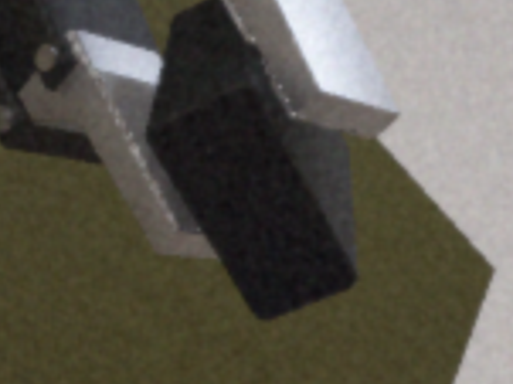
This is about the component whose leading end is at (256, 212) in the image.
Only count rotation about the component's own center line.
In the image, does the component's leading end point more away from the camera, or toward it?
Toward
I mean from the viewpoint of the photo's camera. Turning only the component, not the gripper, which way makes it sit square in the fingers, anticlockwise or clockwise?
Anticlockwise
